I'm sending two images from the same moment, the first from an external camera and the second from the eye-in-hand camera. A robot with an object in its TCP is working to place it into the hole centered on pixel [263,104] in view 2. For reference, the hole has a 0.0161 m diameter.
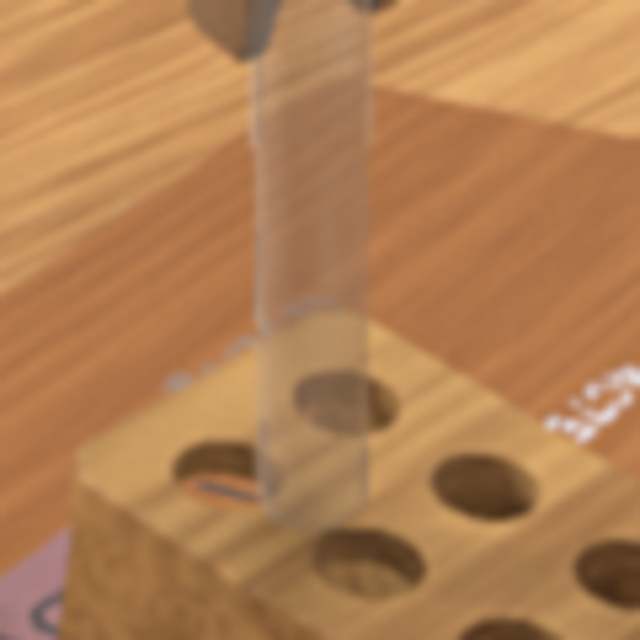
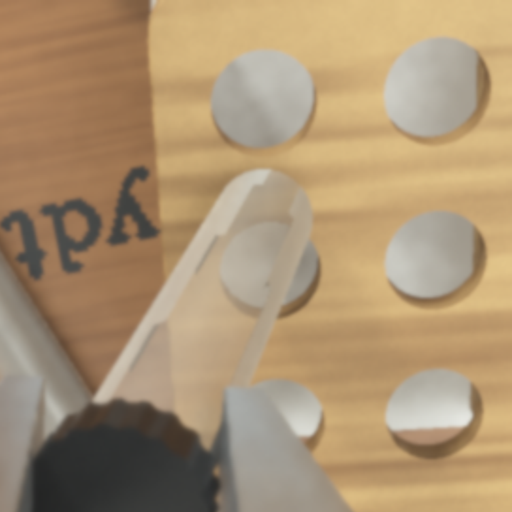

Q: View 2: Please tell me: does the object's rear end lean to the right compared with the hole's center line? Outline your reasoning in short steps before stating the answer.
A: Leading end at (265,216)
50 mm back along its center line: (211,322)
If it were straight, that would be at (285,323)
The difference has a component of 74.3 px to the left
At about 7.93 px/mm, that's 74.3 / 7.93 = 9.4 mm
Its rear end leans asin(9.4 / 50) = 11° that way, so its leading end points to the right
=> no

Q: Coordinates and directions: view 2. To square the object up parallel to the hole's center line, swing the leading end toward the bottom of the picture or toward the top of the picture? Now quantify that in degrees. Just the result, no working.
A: 0°

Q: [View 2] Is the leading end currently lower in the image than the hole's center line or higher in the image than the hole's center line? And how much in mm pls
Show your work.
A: Leading end at (265,216), hole at (263,104)
Gap along the axis ≈ 5.4 mm
Pushed straight in, it lands at (263,207)
Its miss has a component of 102.8 px toward the bottom of the picture
Scale that way ≈ 6.53 px/mm
Offset = 102.8 / 6.53 = 15.7 mm
=> 15.7 mm lower
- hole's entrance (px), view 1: (228,474)
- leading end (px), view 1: (313,498)
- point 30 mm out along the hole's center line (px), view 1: (253,302)
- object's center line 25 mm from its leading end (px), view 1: (312,368)
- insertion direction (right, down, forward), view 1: [-0.16, 0.85, 0.51]
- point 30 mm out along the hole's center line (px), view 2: (275,150)
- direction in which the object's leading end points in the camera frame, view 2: [0.19, -0.45, 0.87]
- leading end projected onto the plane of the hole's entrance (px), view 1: (308,529)
